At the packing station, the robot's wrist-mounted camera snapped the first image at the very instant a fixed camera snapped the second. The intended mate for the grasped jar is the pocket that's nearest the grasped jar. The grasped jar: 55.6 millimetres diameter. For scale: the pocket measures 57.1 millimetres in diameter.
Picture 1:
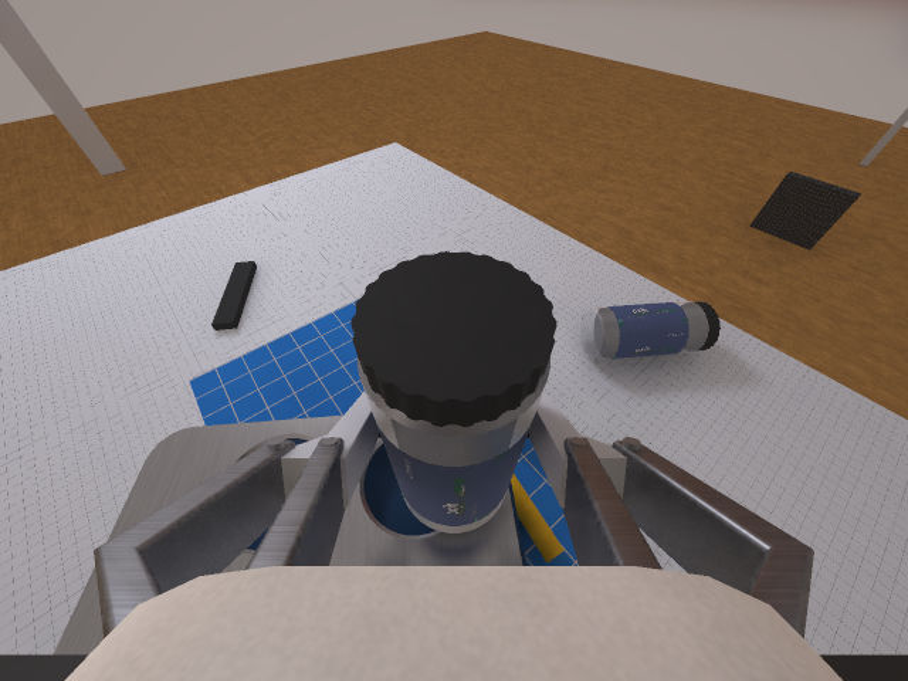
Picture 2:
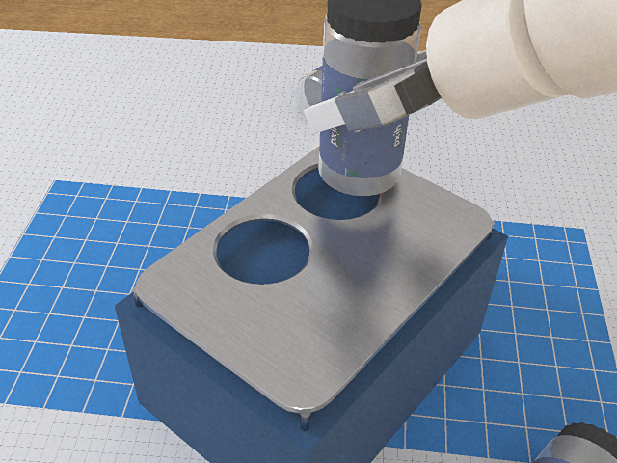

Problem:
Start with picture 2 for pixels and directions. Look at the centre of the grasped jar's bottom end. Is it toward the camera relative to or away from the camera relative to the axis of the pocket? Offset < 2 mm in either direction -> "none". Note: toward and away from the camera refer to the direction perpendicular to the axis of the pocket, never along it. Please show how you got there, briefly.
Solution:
Picture 2: lower end at (359, 171), pocket at (337, 189)
Picture 1: lower end at (453, 475), pocket at (416, 475)
Let g be the gap along the axis, d the offset away from picture 2's camera, and s the offset to the right in picture 2
s ≈ 13.9 mm
In picture 2 it looks 12.9 mm out along the axis: 0.77 g + 0.64 d - 0.01 s = 12.9
In picture 1 it looks 18.7 mm across the axis (right is positive): 0.92 d + 0.39 s = 18.7
Solving: g = 4.9 mm, d = 14.4 mm
Answer: away
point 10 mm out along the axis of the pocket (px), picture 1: (415, 468)
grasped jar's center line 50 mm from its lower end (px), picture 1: (453, 433)
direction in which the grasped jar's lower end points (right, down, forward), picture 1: [0.00, 0.64, 0.77]
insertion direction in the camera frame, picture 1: [0.00, 0.64, 0.77]
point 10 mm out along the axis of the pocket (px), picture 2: (338, 177)
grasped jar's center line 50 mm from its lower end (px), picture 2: (365, 108)
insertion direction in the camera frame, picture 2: [-0.03, 0.72, 0.69]
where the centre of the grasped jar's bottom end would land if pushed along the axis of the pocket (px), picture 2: (359, 177)
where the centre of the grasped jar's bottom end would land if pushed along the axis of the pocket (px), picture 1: (453, 478)
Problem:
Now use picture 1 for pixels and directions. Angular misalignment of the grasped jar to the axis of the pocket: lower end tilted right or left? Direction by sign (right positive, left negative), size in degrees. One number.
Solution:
0
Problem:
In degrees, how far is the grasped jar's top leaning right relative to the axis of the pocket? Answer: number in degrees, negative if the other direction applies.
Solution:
0
